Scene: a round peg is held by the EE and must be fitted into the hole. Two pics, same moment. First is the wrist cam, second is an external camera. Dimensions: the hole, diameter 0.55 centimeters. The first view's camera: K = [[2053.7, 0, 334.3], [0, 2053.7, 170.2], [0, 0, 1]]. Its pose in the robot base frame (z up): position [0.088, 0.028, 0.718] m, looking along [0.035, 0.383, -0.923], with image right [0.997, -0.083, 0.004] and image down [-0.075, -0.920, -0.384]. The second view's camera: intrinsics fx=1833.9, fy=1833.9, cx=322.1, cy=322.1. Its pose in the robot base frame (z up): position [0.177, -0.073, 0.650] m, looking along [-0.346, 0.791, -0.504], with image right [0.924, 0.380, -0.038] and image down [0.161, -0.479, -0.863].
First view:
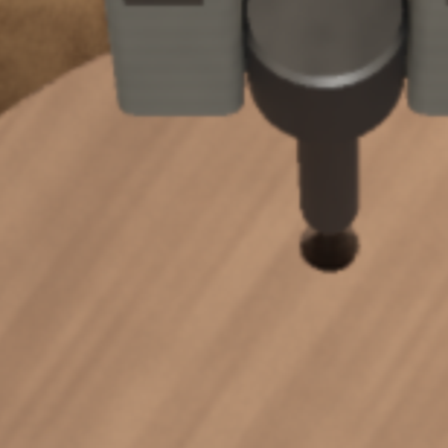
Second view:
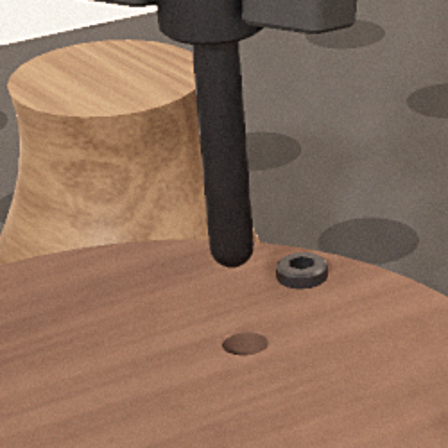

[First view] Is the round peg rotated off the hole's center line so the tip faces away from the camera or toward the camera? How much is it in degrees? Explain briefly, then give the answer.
If it were straight, the round peg would be seen about 21° from end-on
It's seen about 21° from end-on
Its top leans 21 - 21 = 0°
Answer: 0 degrees
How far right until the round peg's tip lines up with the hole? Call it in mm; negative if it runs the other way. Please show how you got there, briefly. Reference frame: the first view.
Tip at (329, 215), hole at (329, 244)
Gap along the axis ≈ 11.3 mm
Pushed straight in, it lands at (329, 259)
Its miss has a component of 0.3 px right
Scale that way ≈ 10.72 px/mm
Offset = 0.3 / 10.72 = 0.0 mm
Answer: 0.0
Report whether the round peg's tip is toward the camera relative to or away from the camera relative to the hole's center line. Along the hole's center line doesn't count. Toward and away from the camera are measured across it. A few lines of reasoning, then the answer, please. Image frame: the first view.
The first view: tip at (329, 215), hole at (329, 244)
The second view: tip at (233, 264), hole at (245, 342)
Let g be the gap along the axis, d the offset away from the first view's camera, and s the offset to the right in the first view
s ≈ 0.0 mm
In the first view it looks 2.5 mm out along the axis: 0.35 g + 0.94 d = 2.5
In the second view it looks 9.0 mm out along the axis: 0.86 g + 0.44 d - 0.27 s = 9.0
Solving: g = 11.2 mm, d = -1.5 mm
Answer: toward
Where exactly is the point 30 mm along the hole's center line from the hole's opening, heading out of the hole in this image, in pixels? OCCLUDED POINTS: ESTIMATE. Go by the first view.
(329, 112)
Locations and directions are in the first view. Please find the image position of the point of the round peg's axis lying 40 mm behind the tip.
(324, 7)
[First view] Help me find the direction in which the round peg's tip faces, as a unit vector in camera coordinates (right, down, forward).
[0.01, 0.38, 0.92]
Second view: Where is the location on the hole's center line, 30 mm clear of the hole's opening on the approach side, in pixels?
(229, 110)
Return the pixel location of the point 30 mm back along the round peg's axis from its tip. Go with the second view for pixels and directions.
(213, 18)
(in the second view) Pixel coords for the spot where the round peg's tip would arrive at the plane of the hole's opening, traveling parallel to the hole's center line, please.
(239, 348)
